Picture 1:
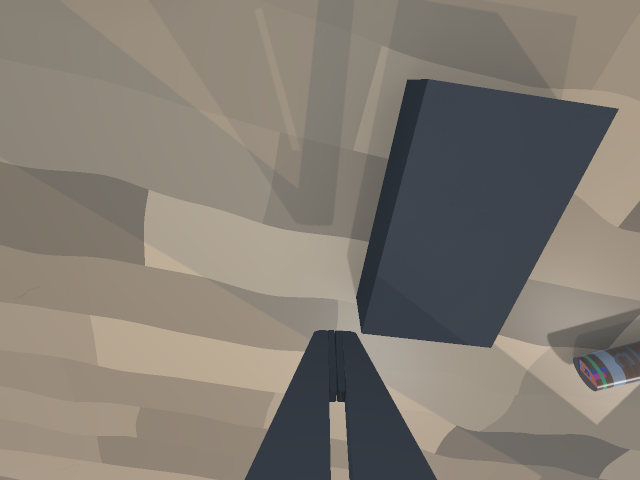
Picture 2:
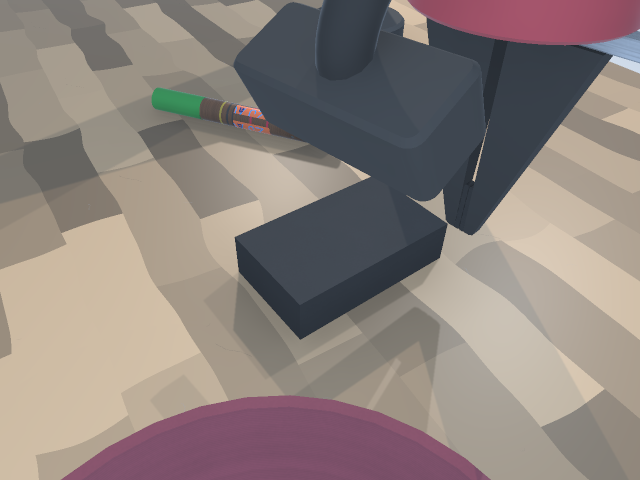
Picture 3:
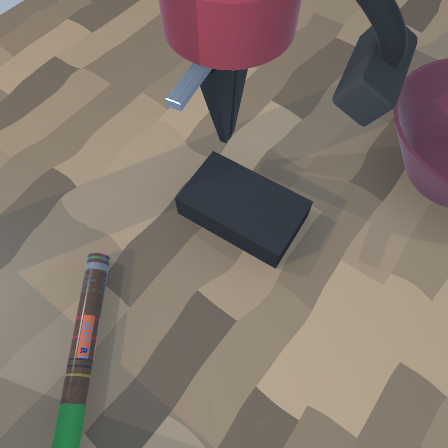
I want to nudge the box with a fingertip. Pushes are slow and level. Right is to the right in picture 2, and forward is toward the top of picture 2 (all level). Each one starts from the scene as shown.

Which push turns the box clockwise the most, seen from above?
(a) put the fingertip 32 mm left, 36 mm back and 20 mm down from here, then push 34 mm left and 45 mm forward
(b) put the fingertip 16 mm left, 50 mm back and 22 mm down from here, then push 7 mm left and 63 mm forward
(a)

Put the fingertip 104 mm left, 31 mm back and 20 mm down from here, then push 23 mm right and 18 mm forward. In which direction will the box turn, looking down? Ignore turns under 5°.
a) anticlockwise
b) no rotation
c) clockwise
b

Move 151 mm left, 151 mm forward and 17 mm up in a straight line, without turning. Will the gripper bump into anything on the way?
No.

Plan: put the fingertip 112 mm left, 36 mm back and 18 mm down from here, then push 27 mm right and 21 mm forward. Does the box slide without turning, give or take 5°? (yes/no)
yes

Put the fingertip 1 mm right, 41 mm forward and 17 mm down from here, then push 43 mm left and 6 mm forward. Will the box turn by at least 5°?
Yes

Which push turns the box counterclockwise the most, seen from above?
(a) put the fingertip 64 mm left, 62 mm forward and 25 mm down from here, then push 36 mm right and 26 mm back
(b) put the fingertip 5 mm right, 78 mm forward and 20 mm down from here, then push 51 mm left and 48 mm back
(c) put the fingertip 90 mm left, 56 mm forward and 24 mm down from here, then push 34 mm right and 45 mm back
(b)

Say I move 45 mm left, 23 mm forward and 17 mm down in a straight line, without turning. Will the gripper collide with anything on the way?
Yes.

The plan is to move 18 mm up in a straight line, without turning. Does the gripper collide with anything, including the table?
No

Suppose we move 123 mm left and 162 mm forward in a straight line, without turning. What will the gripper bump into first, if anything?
Nothing
